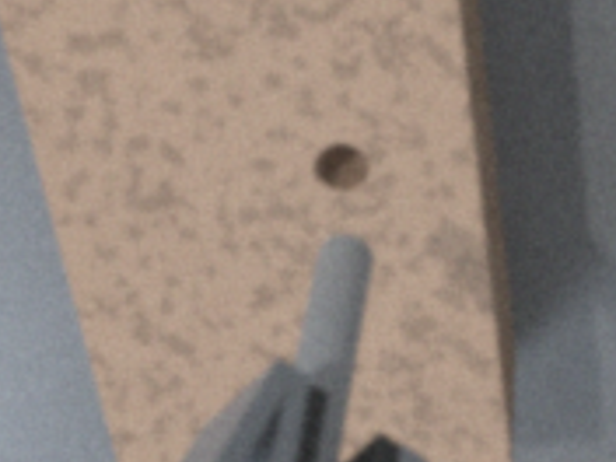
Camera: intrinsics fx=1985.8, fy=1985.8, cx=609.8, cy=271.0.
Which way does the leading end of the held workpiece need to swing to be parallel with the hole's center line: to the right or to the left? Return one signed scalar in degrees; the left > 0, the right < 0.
+1

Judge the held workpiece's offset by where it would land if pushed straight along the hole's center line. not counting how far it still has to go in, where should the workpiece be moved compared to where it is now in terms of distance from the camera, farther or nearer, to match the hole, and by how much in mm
farther, 2 mm

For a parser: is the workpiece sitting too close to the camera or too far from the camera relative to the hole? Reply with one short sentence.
It is too close to the camera.

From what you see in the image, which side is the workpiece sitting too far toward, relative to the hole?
The right
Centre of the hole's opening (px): (342, 167)
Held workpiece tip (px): (346, 256)
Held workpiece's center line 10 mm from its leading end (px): (334, 318)
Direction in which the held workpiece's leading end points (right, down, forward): [0.00, -0.57, 0.82]
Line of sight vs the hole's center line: 33 deg
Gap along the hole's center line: 18 mm
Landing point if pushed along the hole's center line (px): (362, 157)
